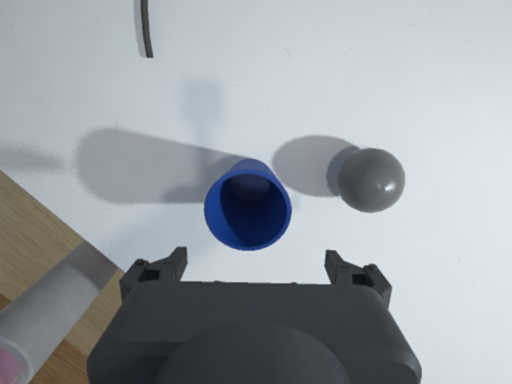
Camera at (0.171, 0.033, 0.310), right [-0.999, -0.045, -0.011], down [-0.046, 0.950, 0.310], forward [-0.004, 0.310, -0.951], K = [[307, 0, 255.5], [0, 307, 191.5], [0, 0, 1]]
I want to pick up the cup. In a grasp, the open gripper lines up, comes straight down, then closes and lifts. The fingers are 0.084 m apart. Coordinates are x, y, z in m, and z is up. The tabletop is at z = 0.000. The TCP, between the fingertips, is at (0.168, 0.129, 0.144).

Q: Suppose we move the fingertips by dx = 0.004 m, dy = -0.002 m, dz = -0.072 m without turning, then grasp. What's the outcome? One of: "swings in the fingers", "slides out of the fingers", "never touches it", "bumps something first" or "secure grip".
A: secure grip

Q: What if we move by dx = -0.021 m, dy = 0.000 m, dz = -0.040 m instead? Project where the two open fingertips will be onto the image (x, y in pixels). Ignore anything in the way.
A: (228, 229) and (342, 231)

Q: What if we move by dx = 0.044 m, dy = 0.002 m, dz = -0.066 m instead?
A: (151, 214) and (254, 216)

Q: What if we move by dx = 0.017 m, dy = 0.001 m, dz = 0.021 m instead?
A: (148, 276) and (301, 279)

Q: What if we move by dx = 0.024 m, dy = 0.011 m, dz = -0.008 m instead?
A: (153, 262) and (283, 265)
